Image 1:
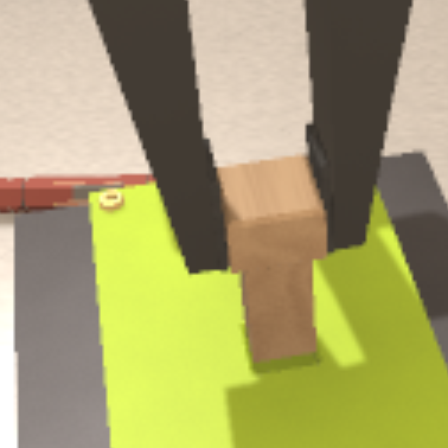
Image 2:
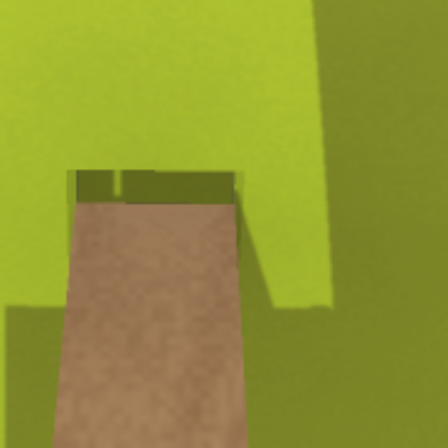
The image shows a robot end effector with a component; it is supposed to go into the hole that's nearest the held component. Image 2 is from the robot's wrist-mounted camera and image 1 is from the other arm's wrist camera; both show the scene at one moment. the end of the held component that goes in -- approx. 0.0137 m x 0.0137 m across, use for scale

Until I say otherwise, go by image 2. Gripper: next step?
It's lined up and straight, so guide it straight in.
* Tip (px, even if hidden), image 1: [279, 336]
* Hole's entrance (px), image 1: [280, 343]
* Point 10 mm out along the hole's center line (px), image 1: [277, 311]
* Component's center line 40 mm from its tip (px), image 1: [268, 195]
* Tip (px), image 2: [153, 254]
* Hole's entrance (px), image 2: [154, 233]
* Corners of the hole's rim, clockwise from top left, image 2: [75, 176], [235, 178], [228, 287], [77, 286]
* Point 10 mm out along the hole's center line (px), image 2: [152, 333]
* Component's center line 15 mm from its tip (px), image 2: [150, 417]
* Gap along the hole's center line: 2.2 mm
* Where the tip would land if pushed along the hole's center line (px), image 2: [154, 233]
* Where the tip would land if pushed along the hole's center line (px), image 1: [280, 343]
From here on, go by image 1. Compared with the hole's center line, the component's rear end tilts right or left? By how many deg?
0°
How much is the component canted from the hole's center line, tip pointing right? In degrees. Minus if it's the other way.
0
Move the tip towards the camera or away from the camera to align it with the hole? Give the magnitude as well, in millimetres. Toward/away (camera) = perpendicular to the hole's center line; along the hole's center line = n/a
0.0 mm
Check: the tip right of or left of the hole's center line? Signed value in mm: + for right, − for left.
0.0
